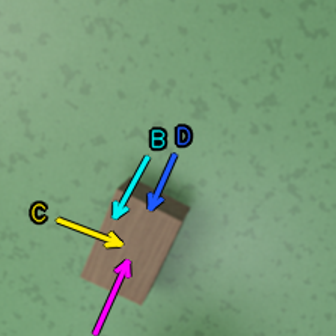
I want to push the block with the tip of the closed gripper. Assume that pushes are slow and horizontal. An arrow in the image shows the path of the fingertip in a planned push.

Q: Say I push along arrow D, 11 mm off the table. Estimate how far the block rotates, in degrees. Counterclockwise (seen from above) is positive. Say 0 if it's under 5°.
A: 0

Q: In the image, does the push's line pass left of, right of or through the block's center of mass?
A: Through it

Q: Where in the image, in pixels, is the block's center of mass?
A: (135, 242)

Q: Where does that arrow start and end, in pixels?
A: From (174, 155) to (150, 208)
